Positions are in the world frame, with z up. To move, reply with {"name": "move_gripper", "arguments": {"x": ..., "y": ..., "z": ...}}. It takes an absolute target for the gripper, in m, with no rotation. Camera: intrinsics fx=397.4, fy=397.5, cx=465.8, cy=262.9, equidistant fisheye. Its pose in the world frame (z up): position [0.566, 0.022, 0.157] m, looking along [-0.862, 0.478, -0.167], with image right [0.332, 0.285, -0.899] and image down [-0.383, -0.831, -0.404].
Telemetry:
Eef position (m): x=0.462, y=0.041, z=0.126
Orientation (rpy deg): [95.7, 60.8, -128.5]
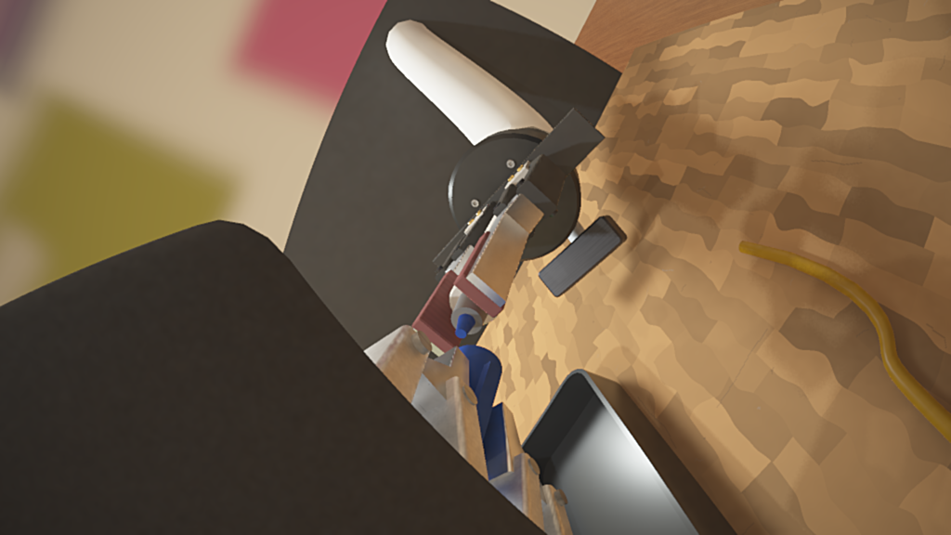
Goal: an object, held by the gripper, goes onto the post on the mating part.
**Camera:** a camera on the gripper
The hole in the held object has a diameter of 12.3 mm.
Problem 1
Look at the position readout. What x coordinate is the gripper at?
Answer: 0.462
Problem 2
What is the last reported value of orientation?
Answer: [95.7, 60.8, -128.5]
